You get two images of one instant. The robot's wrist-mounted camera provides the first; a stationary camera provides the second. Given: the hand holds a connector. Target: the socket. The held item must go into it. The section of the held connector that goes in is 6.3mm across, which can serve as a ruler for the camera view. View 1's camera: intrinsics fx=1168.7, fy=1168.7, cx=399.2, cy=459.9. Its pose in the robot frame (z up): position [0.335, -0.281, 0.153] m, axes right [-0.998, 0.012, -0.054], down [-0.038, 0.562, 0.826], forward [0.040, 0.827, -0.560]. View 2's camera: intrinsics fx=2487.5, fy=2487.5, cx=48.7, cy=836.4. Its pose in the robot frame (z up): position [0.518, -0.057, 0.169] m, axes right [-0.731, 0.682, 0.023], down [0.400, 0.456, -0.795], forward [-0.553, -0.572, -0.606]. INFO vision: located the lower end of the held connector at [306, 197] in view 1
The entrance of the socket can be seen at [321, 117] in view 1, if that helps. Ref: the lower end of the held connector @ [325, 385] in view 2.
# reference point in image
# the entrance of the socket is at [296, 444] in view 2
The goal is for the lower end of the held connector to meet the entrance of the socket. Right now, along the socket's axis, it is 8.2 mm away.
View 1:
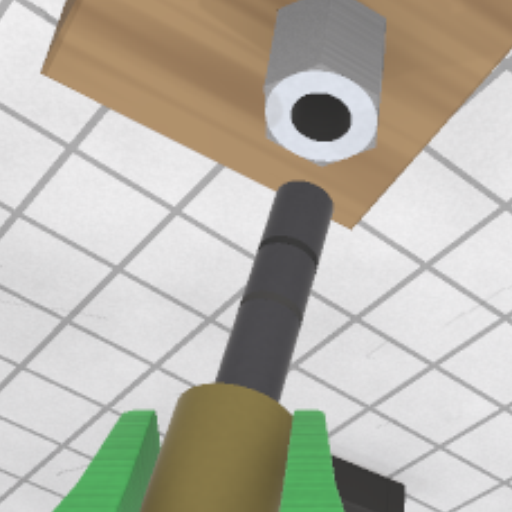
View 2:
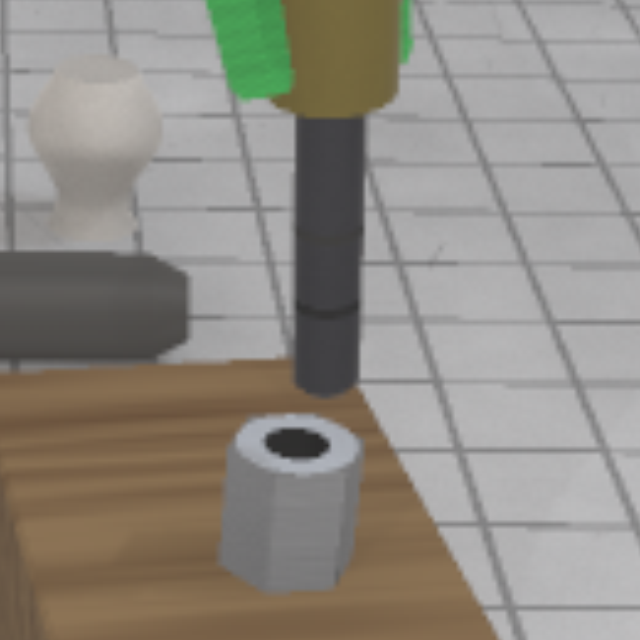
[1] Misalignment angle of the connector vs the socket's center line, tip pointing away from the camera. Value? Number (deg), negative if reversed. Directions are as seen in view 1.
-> -1
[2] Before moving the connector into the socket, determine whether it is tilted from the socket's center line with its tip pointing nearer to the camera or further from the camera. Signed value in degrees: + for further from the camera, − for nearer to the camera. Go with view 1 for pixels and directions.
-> -1
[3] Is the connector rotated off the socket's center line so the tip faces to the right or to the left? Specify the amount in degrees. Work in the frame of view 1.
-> Right, 6 deg
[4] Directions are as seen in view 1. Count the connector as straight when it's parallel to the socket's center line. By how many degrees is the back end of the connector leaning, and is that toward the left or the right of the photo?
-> 6°, toward the left.
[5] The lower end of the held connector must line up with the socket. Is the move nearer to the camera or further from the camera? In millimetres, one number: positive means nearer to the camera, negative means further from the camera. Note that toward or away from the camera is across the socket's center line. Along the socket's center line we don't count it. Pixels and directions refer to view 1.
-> 4.0
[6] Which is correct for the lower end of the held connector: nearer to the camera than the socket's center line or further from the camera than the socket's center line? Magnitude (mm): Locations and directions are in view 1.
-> Further, 4.0 mm
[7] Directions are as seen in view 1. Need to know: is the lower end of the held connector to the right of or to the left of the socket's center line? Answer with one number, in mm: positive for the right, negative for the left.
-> -0.4
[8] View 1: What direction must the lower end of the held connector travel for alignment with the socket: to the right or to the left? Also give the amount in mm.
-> Right, 0.4 mm
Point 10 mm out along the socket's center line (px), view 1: [312, 181]
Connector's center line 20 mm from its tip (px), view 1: [262, 340]
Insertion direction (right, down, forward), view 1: [0.05, -0.83, 0.56]
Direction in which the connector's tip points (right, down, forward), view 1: [0.17, -0.82, 0.55]
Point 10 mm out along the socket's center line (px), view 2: [305, 351]
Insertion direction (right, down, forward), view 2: [-0.02, 0.80, 0.61]
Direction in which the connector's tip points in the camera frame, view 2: [0.06, 0.74, 0.67]
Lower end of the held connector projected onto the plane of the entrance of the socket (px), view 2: [318, 462]
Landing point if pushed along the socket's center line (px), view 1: [313, 145]
